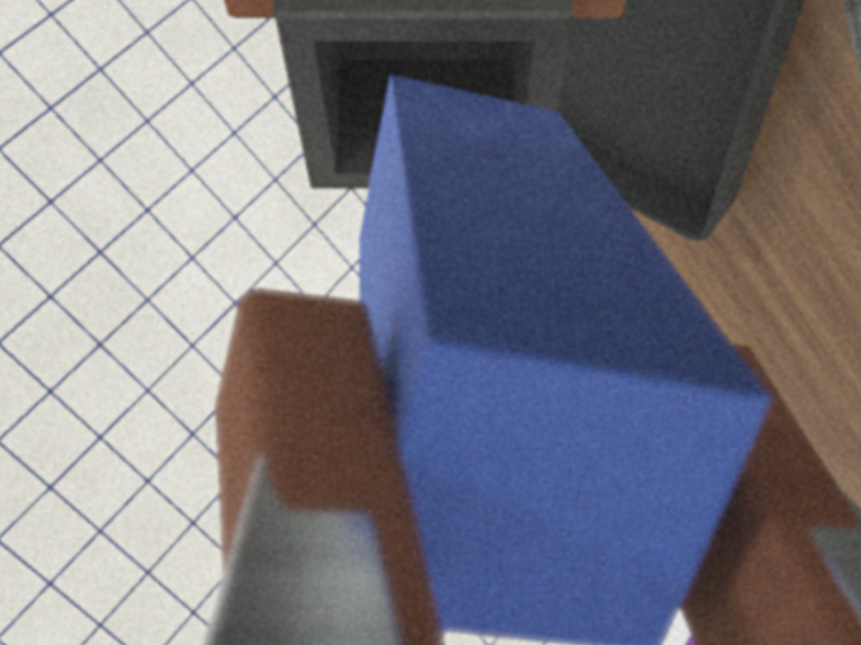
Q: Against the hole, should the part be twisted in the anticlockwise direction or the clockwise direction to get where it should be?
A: anticlockwise

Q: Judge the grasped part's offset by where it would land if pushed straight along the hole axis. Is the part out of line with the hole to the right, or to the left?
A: right

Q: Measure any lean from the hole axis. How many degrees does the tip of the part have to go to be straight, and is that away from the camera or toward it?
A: 37°, toward the camera

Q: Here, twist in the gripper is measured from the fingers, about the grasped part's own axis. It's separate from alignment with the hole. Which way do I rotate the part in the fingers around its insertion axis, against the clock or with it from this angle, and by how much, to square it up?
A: With the clock, 2°

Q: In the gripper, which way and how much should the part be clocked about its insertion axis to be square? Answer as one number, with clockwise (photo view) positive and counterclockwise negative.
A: 2°

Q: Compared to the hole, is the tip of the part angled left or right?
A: Left.

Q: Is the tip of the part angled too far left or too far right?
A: Too far left

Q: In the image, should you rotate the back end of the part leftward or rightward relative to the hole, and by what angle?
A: Leftward, 4°
